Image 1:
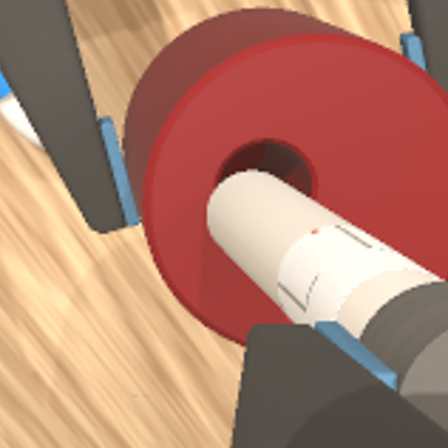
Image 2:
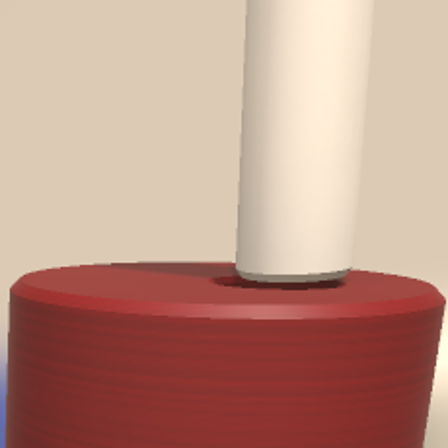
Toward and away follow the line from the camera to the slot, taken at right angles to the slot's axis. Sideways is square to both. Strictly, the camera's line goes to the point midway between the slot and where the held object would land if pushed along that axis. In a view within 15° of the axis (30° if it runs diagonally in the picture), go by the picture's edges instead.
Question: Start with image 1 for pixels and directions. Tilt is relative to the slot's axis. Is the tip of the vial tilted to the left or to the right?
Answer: The tip is tilted to the left.
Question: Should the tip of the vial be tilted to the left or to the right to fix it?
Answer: The tip should be tilted to the right.
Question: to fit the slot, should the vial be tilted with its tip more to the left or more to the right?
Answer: right
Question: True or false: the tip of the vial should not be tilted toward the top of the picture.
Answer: False
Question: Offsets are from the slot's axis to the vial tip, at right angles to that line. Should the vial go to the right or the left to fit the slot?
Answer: It should go to the right.
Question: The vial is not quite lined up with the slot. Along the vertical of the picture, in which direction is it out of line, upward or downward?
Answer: Downward
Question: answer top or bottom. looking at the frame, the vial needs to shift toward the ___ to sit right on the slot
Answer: top
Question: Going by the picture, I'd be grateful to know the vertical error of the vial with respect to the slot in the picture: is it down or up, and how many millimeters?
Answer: Down, 4 mm
